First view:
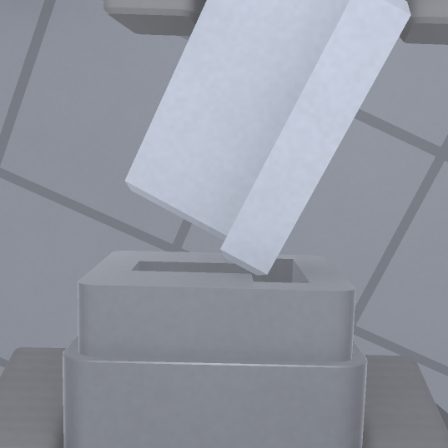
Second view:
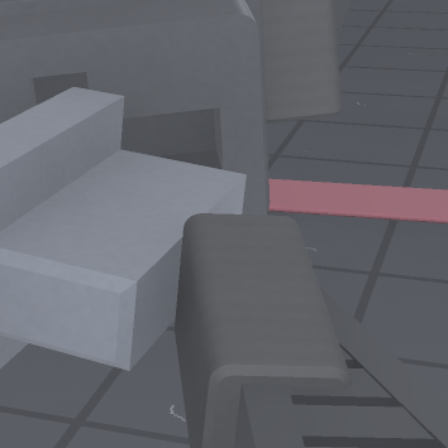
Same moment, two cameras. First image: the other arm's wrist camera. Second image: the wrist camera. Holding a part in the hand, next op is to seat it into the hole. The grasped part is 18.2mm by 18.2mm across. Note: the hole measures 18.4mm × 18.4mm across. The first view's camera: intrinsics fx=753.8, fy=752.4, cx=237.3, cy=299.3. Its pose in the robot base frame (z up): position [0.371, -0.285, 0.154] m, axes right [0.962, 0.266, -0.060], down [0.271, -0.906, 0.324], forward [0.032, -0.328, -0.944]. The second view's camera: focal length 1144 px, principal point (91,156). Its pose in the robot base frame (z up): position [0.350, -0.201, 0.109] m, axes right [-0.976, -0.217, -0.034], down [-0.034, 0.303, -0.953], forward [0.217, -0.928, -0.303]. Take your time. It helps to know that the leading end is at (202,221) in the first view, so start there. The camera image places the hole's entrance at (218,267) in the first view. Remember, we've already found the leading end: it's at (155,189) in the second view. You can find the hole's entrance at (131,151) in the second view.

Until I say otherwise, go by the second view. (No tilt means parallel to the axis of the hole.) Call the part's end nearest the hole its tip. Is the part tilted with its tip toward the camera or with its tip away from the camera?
It's tilted 14° with its tip away from the camera.

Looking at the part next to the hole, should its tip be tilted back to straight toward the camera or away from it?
Its tip should be tilted back toward the camera.

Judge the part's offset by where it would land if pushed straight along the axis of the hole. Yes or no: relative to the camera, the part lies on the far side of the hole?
Yes

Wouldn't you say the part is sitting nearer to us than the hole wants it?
No

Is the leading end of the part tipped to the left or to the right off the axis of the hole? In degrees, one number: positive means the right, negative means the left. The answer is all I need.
24

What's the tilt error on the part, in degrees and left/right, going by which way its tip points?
24° right

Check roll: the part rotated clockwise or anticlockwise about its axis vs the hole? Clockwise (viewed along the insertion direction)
clockwise

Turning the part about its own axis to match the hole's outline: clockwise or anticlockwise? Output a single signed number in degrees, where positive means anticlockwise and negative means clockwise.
8

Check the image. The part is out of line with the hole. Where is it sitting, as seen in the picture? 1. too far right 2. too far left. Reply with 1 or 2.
1

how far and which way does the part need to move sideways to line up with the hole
1.8 mm left
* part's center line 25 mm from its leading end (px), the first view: (309,9)
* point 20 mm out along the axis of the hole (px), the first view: (222,82)
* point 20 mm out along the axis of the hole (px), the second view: (147,253)
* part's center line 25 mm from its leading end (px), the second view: (42,281)
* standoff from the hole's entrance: 5.0 mm
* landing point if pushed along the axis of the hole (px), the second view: (151,166)
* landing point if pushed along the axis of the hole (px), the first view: (201,264)

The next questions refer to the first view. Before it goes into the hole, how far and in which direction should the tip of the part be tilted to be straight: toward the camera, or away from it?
12° toward the camera

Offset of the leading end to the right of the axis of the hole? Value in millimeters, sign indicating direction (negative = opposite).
-1.9

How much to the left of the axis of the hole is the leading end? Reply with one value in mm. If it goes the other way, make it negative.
1.9

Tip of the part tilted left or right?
Left

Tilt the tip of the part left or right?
Right
